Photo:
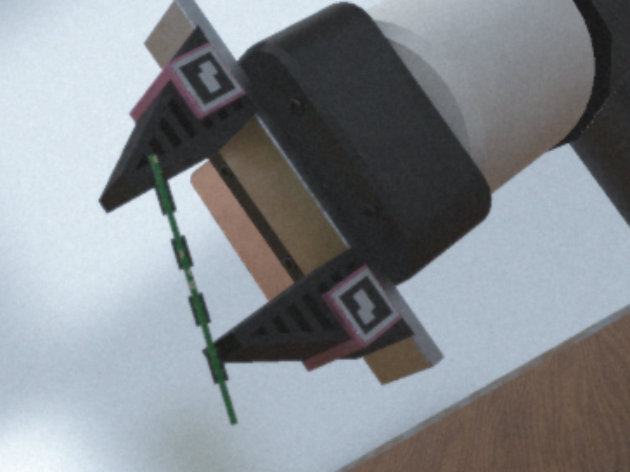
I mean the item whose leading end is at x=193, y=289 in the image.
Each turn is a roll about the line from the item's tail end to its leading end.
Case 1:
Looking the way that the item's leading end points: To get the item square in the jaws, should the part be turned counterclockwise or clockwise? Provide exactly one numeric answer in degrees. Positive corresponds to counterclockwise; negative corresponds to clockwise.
-18
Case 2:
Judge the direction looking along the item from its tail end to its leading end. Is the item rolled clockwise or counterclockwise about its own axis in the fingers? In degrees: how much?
Counterclockwise, 18 degrees
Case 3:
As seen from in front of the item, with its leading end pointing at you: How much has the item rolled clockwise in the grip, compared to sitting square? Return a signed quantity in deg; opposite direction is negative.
18
